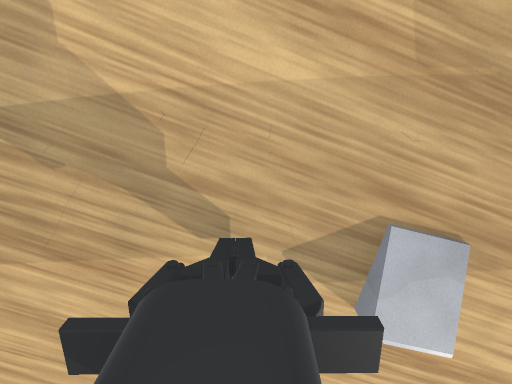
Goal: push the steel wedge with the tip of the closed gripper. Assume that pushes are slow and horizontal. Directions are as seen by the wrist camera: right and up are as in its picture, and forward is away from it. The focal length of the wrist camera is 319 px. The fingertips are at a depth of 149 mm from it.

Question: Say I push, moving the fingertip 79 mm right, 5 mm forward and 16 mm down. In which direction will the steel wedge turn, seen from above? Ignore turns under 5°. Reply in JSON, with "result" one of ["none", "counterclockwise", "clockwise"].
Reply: {"result": "clockwise"}

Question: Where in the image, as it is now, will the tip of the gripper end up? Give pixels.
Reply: (400, 279)

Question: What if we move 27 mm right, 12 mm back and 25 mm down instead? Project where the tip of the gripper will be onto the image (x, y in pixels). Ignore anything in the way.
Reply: (297, 312)
